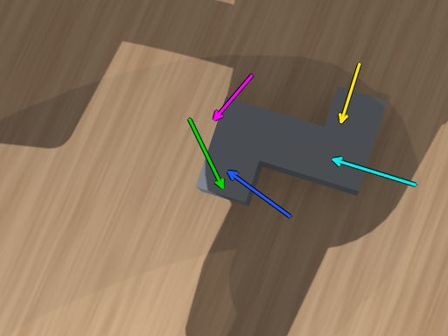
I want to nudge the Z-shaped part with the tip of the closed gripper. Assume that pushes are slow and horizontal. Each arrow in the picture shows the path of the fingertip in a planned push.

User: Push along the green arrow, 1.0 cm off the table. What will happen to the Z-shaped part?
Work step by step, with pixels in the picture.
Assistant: The push goes from (189, 119) to (222, 187).
In the picture, it goes mostly down.
The center of mass is at (292, 147).
The push's line passes left of the center of mass.
Pushing down, left of the center of mass, turns it counterclockwise.
Answer: It slides, and turns counterclockwise by about 20° (seen from above).
